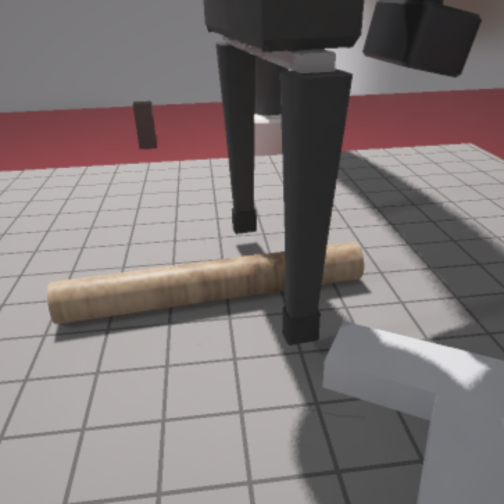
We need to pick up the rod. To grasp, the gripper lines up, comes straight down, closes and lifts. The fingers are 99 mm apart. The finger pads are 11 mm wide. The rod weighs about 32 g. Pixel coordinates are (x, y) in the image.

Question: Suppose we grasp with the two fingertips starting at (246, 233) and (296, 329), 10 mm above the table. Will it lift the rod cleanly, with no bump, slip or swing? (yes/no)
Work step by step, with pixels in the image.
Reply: Way in: clear.
The fingers overlap it by 11 mm from their tips.
Width at the pads: 20 mm
Once gripped, the pads press on it head-on.
Weight: about 32 g
Center of mass: (214, 280), 29 mm horizontally from the middle of where it's gripped
The pads can hold that.
Answer: yes
